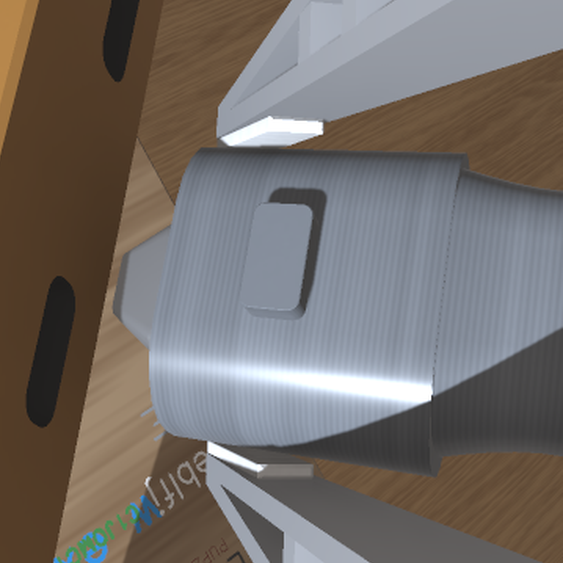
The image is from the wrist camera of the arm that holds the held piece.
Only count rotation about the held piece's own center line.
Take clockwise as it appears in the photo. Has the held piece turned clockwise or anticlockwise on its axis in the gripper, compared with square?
Clockwise
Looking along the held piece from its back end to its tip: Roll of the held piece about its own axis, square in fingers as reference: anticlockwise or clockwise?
Clockwise
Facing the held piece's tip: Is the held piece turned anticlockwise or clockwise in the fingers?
Anticlockwise
